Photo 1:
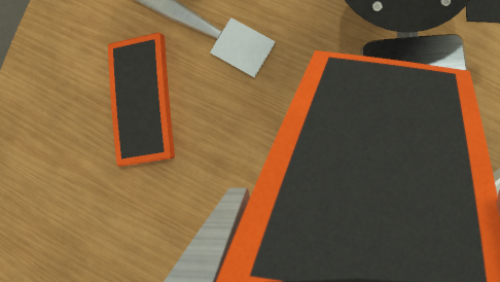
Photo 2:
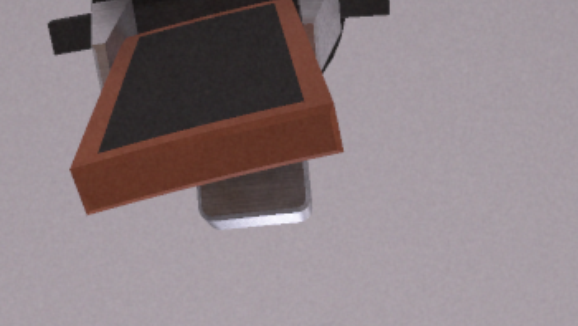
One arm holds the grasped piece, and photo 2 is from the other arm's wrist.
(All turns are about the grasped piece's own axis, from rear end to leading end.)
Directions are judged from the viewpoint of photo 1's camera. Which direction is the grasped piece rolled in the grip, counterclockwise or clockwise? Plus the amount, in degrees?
7° clockwise
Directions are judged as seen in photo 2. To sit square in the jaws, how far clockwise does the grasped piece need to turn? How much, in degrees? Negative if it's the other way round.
7
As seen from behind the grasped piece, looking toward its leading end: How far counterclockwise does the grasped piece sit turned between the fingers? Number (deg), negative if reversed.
-7
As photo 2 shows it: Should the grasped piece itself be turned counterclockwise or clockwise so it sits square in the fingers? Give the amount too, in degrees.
7° clockwise
